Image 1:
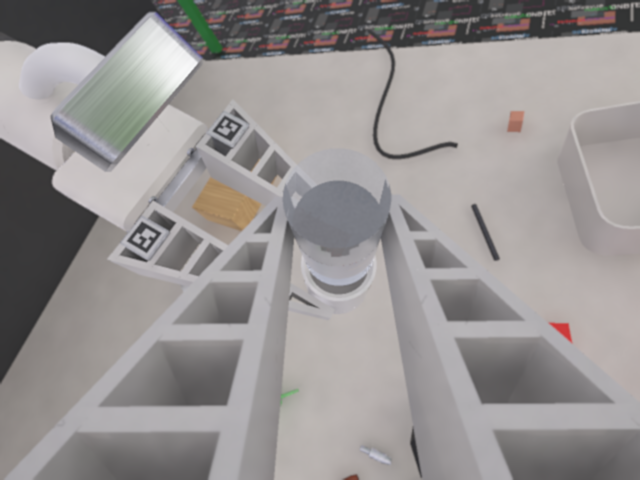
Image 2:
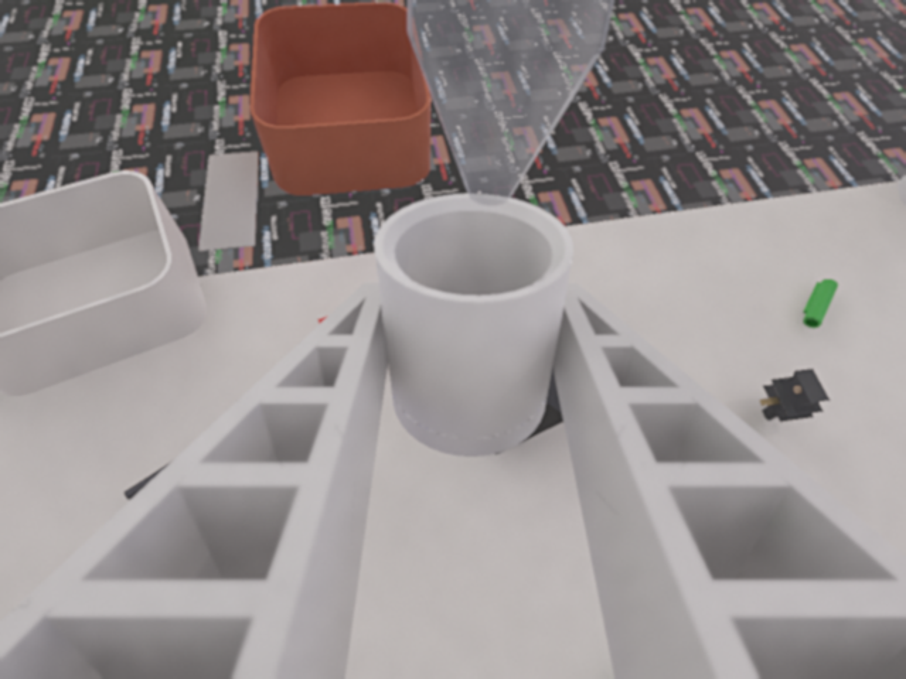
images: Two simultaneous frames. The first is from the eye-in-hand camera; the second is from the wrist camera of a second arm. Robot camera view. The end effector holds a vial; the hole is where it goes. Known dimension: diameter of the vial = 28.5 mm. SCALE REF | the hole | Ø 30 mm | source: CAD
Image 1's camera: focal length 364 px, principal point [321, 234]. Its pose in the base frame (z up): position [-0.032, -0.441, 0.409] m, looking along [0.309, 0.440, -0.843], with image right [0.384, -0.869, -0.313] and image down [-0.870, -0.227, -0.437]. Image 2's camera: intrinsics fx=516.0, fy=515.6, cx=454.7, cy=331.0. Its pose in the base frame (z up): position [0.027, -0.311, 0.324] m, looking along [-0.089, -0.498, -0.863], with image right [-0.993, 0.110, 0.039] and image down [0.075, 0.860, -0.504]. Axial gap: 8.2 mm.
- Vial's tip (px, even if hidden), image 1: [339, 264]
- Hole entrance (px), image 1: [338, 263]
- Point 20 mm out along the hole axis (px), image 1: [339, 250]
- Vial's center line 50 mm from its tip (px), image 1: [338, 230]
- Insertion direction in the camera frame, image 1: [0.03, 0.35, 0.94]
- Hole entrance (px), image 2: [473, 240]
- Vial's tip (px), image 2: [489, 196]
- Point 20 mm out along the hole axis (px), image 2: [477, 133]
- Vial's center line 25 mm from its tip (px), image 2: [505, 40]
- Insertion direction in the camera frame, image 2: [0.00, 0.74, 0.67]
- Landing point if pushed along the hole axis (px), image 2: [487, 235]
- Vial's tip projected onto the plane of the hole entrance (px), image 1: [339, 269]

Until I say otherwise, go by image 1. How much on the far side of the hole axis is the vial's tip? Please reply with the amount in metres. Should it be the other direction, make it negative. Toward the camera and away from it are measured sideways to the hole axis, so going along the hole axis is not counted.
-0.0031

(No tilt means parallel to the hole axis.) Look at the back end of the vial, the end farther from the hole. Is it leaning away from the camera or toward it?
Toward it

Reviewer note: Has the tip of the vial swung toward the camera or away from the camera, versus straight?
The tip has swung 2.3° away from the camera.

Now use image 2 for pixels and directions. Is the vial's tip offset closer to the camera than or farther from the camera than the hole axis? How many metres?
Farther, 0.0019 m

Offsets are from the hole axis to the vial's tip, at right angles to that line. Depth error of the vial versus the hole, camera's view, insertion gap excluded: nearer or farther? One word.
farther
